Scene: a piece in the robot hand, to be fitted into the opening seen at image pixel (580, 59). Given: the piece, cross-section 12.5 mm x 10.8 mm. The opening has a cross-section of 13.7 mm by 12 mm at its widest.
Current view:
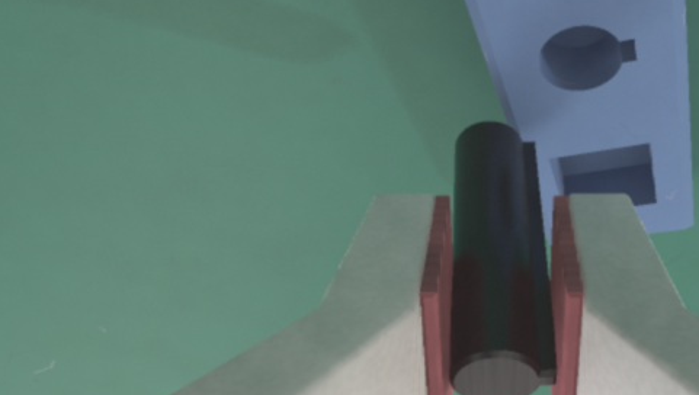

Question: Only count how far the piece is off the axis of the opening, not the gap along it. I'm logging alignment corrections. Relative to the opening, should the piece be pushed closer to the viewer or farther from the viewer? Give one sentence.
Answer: It should be pushed closer to the viewer.

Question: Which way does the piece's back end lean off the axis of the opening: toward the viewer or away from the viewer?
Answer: toward

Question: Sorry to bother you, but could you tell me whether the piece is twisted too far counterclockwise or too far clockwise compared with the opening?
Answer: Clockwise

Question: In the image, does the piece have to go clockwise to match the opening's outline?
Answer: No.

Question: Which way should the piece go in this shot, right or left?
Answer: It should go right.

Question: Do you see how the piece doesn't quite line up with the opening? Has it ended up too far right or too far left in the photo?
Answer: It's ended up too far left.

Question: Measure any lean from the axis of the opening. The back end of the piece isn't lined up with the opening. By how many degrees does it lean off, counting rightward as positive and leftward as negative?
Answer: +2°

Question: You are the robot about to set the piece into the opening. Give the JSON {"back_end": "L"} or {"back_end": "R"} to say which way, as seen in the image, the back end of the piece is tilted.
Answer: {"back_end": "R"}

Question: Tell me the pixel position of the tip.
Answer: (489, 147)

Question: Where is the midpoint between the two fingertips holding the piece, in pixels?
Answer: (501, 274)

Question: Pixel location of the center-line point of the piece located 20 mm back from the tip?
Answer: (491, 236)

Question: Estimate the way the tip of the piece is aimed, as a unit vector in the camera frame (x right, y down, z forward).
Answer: [-0.03, -0.72, 0.70]

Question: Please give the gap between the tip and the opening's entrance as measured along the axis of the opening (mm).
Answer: 3

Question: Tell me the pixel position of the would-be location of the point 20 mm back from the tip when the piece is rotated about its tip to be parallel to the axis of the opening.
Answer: (487, 254)

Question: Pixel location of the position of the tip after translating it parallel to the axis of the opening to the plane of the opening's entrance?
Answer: (489, 133)

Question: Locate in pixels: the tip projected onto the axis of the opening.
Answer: (581, 73)
